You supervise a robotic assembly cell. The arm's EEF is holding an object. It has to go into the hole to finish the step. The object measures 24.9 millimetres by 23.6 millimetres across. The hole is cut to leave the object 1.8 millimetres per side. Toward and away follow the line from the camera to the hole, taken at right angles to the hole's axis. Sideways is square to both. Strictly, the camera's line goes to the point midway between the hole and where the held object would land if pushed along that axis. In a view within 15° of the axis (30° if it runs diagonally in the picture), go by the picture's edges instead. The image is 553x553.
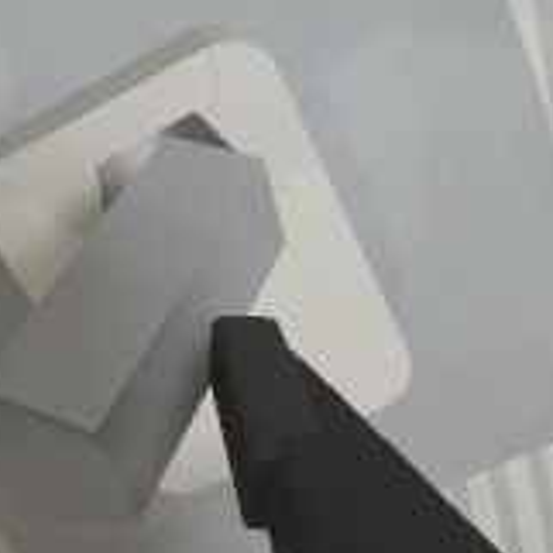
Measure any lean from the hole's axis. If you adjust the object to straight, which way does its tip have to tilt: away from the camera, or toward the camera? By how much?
Away from the camera, 11 degrees

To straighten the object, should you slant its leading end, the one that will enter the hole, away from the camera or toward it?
away

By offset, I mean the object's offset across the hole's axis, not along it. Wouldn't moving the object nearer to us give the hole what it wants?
No

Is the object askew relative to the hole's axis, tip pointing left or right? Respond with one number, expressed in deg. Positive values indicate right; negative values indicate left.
33

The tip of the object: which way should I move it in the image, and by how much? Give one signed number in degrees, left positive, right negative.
33°

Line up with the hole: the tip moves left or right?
Left

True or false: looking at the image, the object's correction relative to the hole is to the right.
False
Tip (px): (211, 202)
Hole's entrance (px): (179, 202)
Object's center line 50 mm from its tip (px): (57, 443)
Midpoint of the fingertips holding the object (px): (98, 346)
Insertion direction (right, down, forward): [0.01, -0.40, 0.92]
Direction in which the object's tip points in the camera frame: [0.46, -0.65, 0.61]
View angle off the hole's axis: 19°
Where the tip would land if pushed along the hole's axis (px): (204, 186)
